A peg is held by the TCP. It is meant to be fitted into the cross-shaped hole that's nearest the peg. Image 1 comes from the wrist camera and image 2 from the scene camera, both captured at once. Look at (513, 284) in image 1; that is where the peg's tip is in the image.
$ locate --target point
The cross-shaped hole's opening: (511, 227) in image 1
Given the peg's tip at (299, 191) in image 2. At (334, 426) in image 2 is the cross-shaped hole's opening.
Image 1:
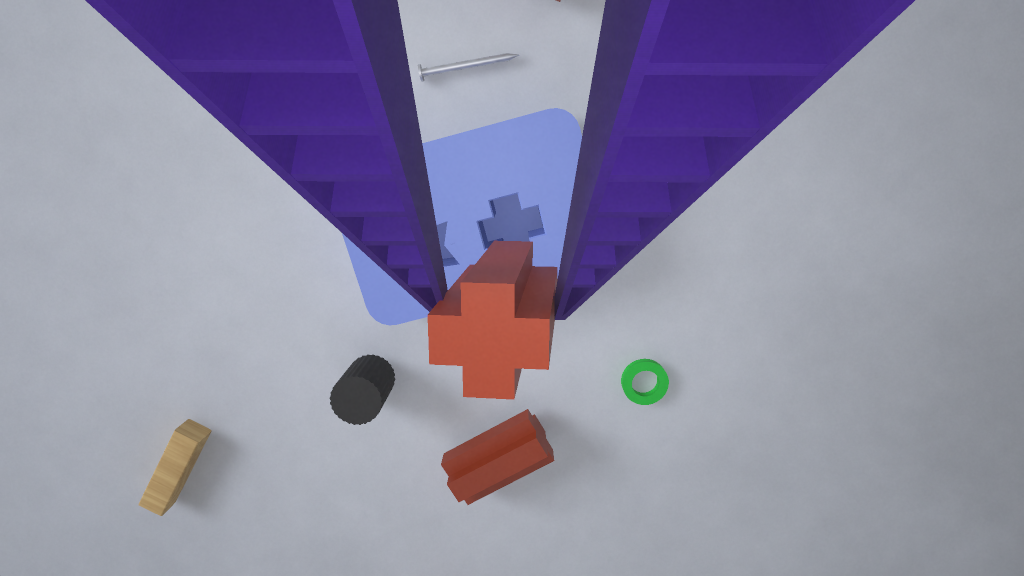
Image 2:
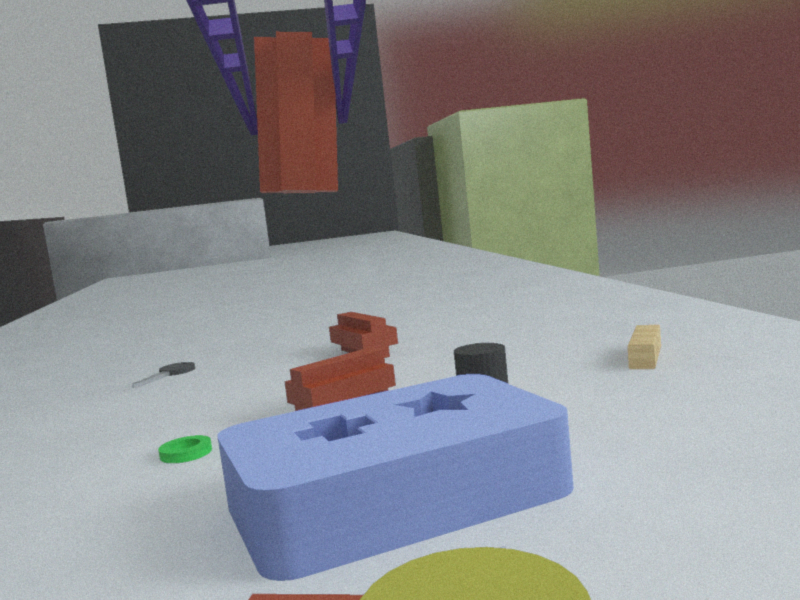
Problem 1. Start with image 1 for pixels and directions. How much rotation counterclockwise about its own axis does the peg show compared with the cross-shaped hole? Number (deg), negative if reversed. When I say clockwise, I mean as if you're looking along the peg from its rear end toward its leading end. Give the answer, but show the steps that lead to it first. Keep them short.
Across its leading end, its midline runs from (470, 283) to (557, 285)
Matched to the cross-shaped hole, that would run from (471, 293) to (556, 274)
So it's rolled about 15° clockwise
Final answer: -15
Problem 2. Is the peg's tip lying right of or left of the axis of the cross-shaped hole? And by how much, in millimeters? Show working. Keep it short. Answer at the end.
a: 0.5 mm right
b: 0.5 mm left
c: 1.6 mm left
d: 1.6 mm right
Leading end at (513, 284), cross-shaped hole at (511, 227)
Gap along the axis ≈ 83.3 mm
Pushed straight in, it lands at (515, 242)
Its miss has a component of 3.6 px right
Scale that way ≈ 2.28 px/mm
Offset = 3.6 / 2.28 = 1.6 mm
Final answer: d
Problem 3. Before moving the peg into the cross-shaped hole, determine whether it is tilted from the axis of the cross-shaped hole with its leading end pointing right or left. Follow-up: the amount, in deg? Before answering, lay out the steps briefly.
Leading end at (513, 284)
50 mm back along its center line: (488, 341)
If it were straight, that would be at (511, 335)
The difference has a component of 22.8 px left
At about 4.66 px/mm, that's 22.8 / 4.66 = 4.9 mm
Its rear end leans asin(4.9 / 50) = 6° that way, so its leading end points right
Final answer: right, 6°
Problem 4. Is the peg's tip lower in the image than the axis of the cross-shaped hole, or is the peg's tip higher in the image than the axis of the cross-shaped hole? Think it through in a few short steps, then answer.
Leading end at (513, 284), cross-shaped hole at (511, 227)
Gap along the axis ≈ 83.3 mm
Pushed straight in, it lands at (515, 242)
Its miss has a component of 15.1 px down in the image
Scale that way ≈ 2.27 px/mm
Offset = 15.1 / 2.27 = 6.7 mm
Final answer: lower
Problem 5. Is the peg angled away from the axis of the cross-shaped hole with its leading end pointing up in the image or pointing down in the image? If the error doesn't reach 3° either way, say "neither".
neither
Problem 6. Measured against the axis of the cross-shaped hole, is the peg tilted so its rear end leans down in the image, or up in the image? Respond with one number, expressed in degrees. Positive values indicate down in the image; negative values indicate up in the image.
2
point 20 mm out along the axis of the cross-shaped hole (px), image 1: (510, 233)
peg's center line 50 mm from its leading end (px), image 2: (294, 42)
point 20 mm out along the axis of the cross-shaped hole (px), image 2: (327, 372)
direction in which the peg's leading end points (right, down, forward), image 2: [0.02, 0.99, 0.11]
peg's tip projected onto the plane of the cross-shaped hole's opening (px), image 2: (329, 421)
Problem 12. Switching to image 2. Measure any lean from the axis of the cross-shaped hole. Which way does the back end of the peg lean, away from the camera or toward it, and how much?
Away from the camera, 2 degrees.
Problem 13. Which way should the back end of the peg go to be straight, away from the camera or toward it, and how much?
Toward the camera, 2 degrees.
